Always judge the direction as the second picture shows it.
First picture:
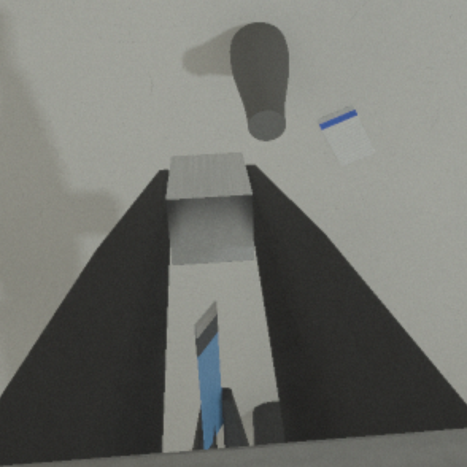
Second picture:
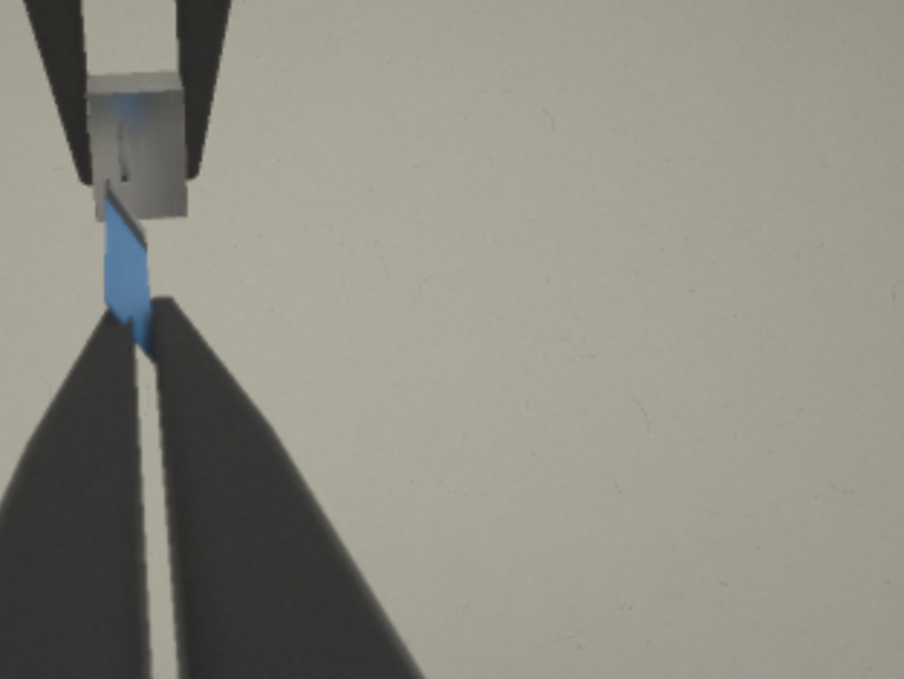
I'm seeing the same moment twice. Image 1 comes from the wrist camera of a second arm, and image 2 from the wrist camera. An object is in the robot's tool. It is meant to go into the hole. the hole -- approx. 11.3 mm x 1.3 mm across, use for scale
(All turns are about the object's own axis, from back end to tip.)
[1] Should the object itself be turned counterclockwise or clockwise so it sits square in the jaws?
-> Clockwise
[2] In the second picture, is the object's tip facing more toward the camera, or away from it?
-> Away
